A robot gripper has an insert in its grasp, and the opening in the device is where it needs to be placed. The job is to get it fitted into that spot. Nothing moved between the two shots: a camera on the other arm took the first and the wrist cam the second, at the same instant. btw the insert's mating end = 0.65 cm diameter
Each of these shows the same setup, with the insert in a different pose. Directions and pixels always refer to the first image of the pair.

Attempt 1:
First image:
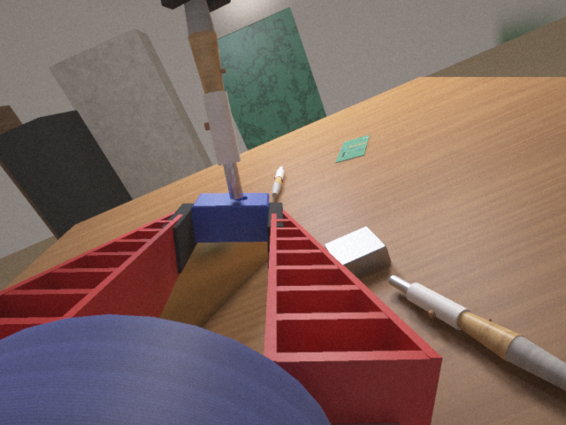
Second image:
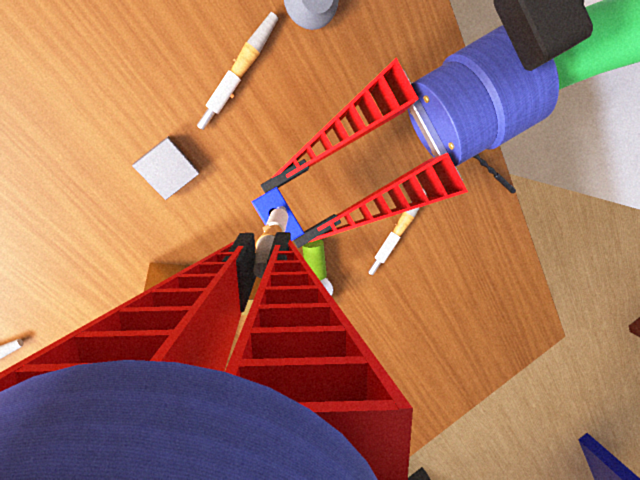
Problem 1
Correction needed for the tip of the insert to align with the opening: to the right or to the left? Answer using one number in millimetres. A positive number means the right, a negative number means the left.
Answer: 2

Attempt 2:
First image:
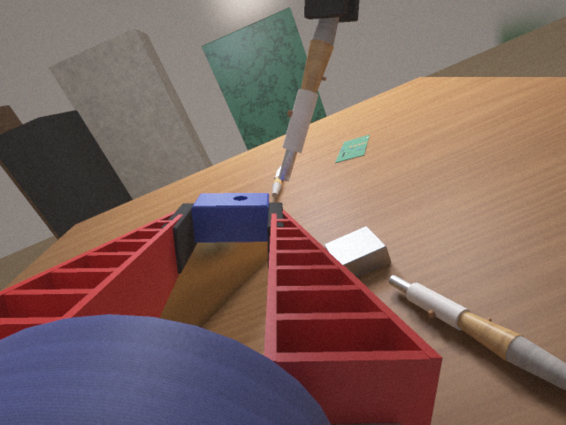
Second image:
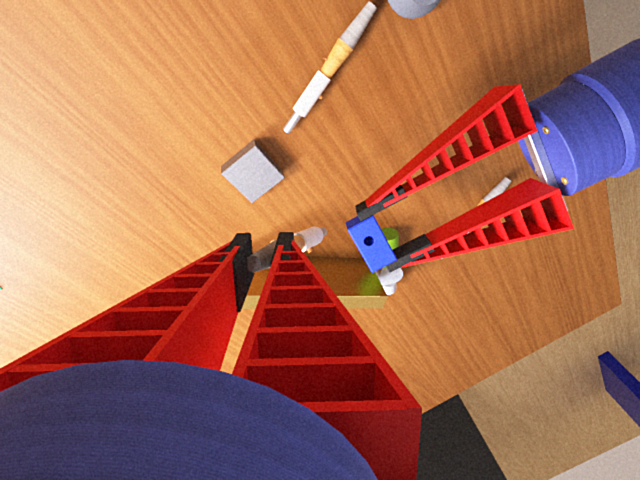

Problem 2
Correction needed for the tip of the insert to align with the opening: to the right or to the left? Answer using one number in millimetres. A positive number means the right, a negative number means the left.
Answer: -23

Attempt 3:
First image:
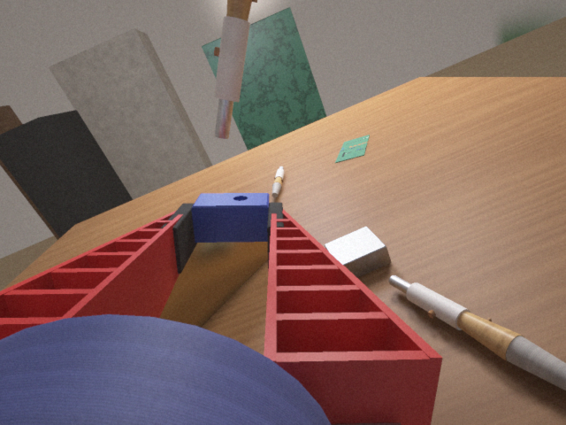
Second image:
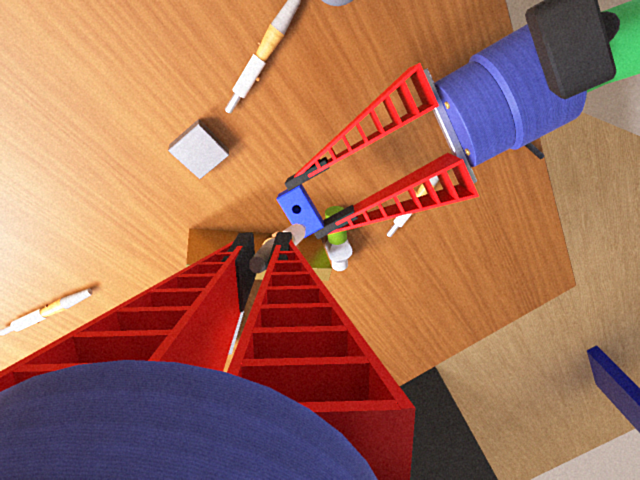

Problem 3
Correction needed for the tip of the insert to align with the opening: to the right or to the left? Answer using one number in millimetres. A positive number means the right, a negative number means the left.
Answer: 7

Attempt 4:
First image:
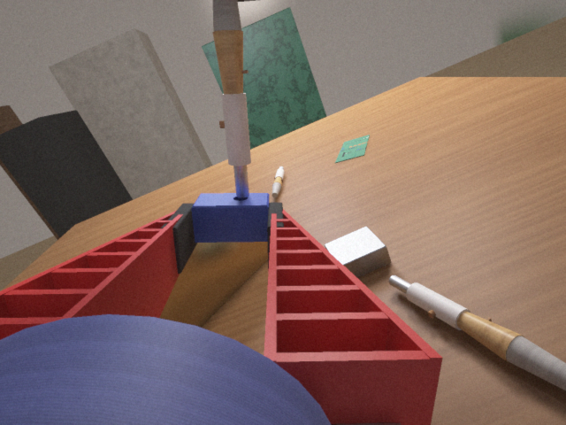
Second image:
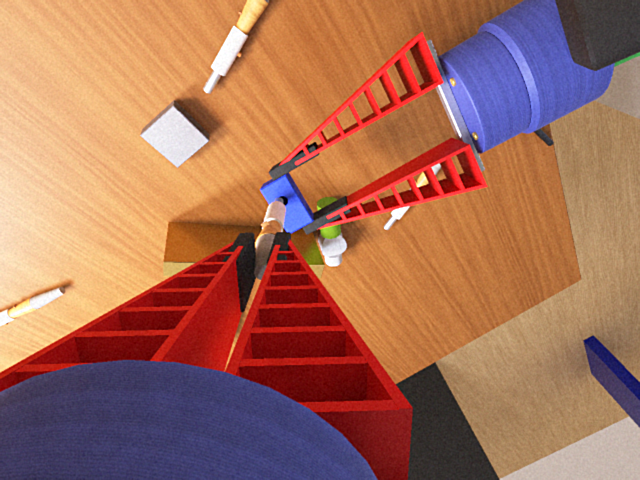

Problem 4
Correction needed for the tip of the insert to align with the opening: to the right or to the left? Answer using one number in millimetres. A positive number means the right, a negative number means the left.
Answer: -1
